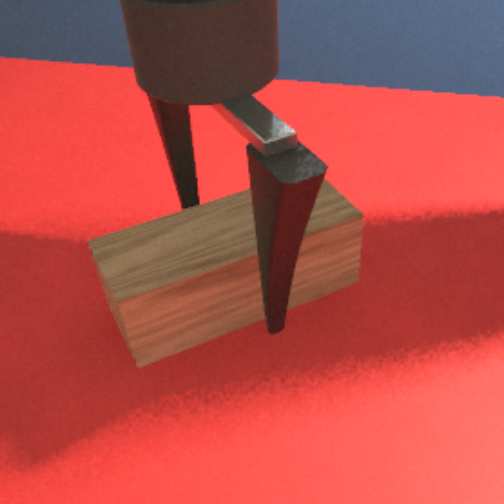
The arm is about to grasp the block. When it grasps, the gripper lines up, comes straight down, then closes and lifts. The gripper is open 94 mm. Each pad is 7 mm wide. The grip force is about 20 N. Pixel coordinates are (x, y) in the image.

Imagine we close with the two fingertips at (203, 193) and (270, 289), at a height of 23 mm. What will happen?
It's held firmly, and lifts cleanly.
